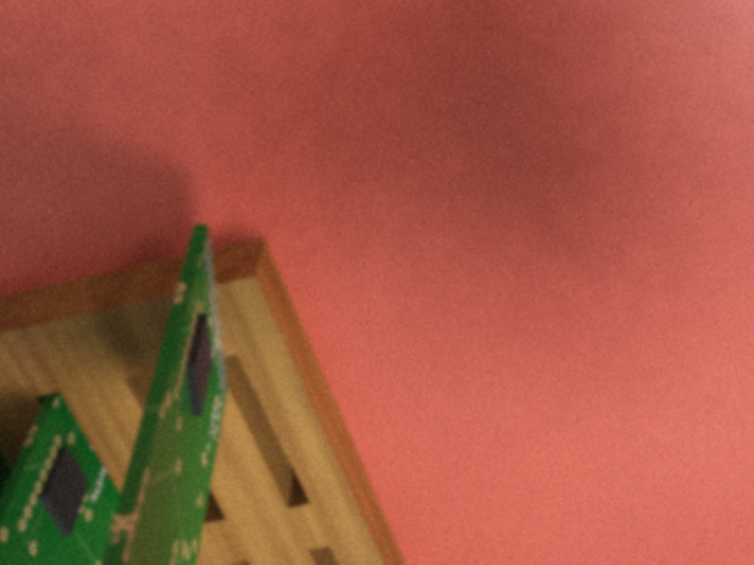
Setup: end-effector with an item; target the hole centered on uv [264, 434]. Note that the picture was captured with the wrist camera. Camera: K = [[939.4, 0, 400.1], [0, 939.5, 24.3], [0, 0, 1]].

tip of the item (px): (212, 310)
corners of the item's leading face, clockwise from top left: (194, 223), (208, 223), (227, 389), (215, 389)
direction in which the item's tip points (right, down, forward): [-0.02, -0.44, 0.90]
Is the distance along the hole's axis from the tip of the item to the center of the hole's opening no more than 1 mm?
yes
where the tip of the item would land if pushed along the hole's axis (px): (212, 308)
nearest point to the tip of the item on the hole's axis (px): (264, 437)
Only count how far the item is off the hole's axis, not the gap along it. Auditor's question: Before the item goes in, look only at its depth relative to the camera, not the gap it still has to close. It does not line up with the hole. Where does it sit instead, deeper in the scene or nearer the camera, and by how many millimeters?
Nearer the camera, 19.6 mm
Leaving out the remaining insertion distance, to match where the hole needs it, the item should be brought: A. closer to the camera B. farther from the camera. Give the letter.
B
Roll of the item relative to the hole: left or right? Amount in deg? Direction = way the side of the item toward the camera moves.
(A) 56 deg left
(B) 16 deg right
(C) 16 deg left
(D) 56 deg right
B
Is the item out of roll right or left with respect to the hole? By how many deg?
right, 16 deg
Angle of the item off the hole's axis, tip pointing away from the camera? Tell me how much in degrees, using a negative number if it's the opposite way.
0
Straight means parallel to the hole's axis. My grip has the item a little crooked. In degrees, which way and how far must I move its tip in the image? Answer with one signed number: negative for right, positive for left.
-3°
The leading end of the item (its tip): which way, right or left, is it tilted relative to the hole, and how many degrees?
Left, 3°
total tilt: 3 deg
